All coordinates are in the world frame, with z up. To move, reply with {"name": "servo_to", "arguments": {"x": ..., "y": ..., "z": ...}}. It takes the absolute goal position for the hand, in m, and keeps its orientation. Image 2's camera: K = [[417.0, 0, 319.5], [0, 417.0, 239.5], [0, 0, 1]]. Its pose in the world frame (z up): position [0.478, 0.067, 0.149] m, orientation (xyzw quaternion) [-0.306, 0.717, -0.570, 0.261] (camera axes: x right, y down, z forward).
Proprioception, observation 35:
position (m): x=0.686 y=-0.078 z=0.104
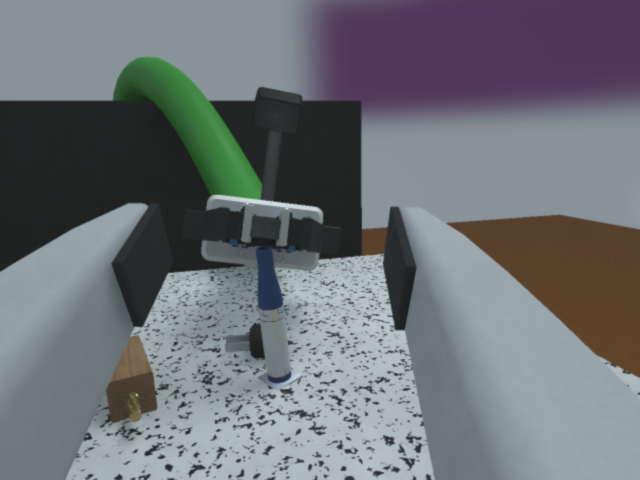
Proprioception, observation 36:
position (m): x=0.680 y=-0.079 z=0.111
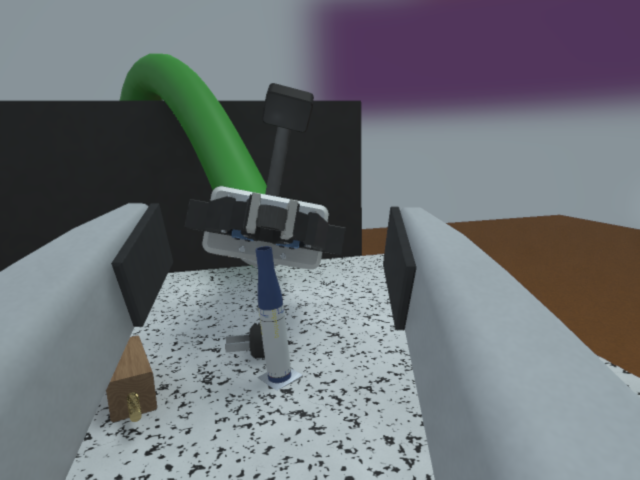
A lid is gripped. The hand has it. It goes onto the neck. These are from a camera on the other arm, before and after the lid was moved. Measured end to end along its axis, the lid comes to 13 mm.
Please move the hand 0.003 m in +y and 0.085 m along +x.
{"name": "servo_to", "arguments": {"x": 0.765, "y": -0.076, "z": 0.111}}
